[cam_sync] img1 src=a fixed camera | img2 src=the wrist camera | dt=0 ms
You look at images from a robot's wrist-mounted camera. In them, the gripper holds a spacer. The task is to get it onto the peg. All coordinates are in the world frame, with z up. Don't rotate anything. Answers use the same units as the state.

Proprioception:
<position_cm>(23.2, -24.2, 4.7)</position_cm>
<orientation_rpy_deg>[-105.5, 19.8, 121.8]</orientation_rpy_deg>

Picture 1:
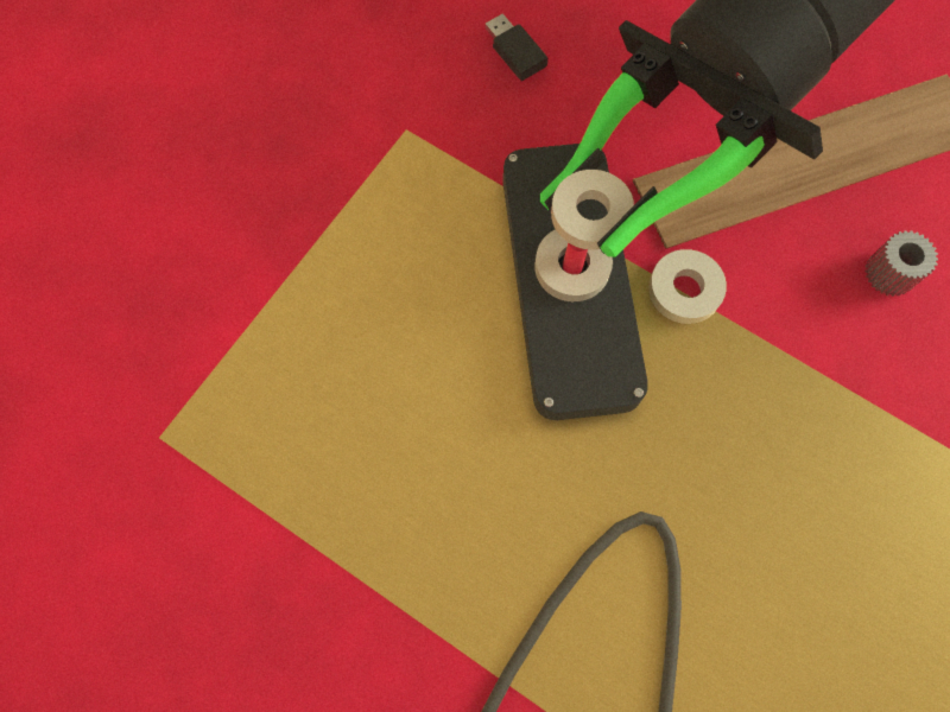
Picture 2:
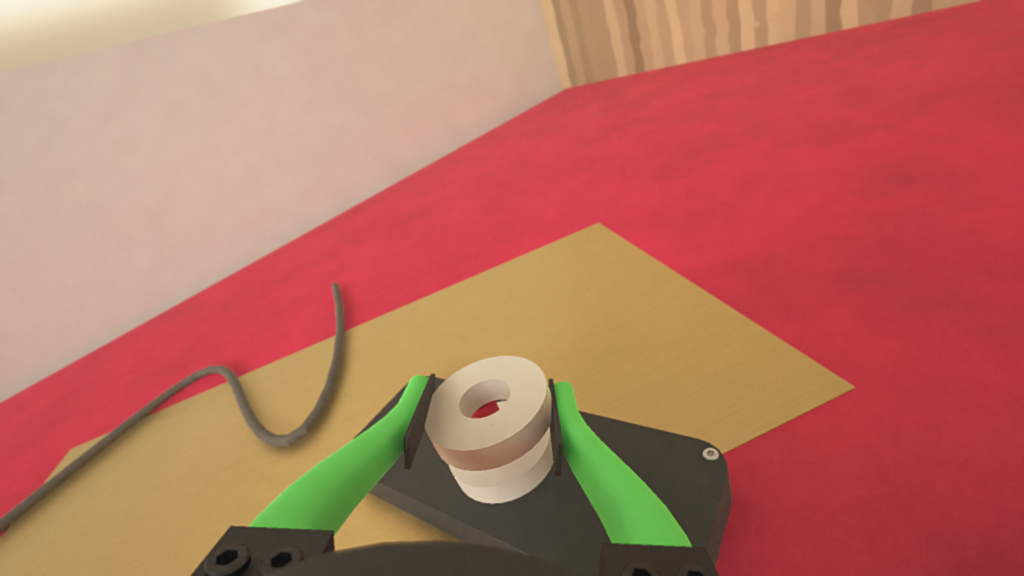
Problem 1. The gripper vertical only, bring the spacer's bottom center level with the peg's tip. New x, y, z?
(23.2, -24.2, 4.5)
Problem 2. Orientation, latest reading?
[-105.5, 19.8, 121.8]
